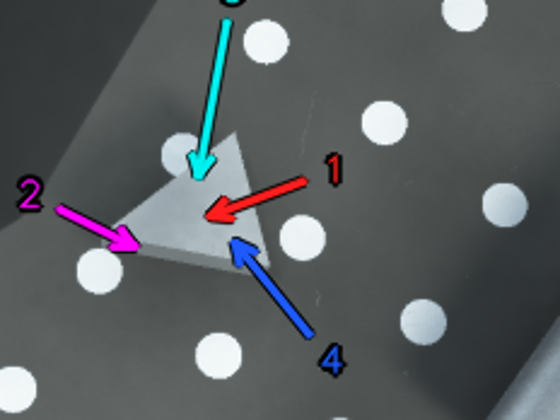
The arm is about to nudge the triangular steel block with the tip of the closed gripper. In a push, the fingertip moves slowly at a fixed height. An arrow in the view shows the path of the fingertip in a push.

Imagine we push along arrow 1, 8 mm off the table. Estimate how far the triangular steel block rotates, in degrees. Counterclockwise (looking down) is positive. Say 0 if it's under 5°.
0

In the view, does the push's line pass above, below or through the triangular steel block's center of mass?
Through it

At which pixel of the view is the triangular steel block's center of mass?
(199, 217)

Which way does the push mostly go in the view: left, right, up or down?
left

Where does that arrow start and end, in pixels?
From (303, 181) to (210, 216)
